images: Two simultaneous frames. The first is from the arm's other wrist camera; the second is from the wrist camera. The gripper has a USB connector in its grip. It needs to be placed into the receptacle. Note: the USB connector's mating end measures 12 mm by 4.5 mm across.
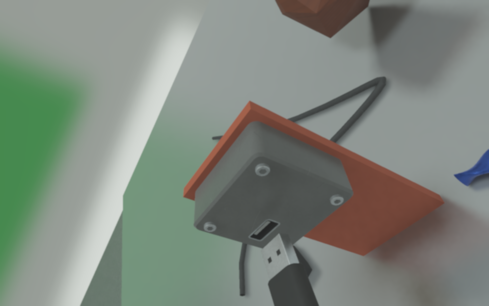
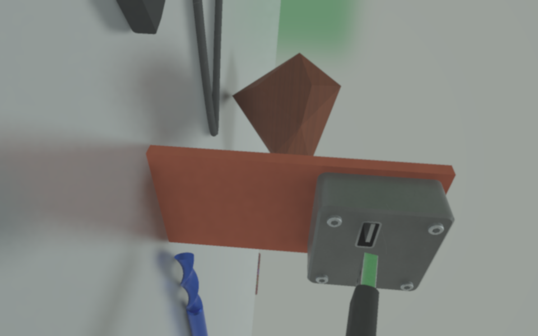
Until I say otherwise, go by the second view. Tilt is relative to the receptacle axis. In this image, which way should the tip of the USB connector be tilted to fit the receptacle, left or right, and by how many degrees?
Left, 11 degrees

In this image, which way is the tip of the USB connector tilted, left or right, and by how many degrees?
Right, 11 degrees

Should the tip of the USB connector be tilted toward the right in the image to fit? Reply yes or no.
no

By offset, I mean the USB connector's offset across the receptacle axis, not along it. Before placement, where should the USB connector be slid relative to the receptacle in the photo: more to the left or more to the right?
It should be slid more to the right.

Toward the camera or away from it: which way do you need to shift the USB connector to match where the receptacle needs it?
Toward

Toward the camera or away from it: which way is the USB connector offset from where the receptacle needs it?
Away
